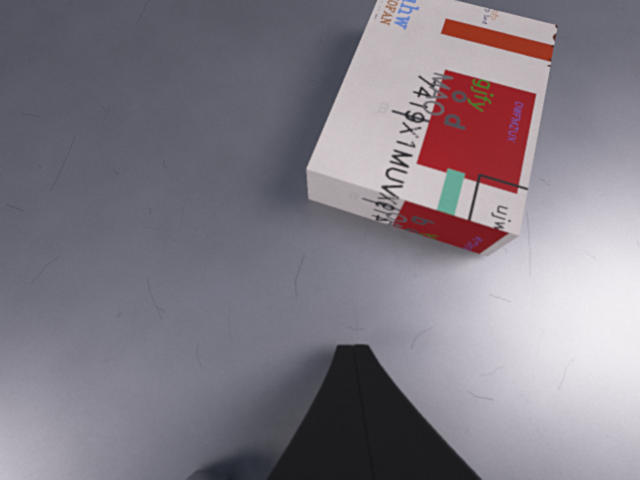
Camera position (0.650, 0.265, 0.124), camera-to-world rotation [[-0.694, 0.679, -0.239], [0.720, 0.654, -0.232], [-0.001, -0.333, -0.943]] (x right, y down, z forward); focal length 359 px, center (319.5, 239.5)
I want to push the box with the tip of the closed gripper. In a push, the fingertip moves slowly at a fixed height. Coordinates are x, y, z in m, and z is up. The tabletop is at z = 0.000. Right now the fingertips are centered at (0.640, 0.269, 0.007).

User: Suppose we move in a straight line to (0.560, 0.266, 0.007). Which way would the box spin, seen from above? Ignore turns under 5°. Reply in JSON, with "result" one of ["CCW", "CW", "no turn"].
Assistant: {"result": "CCW"}
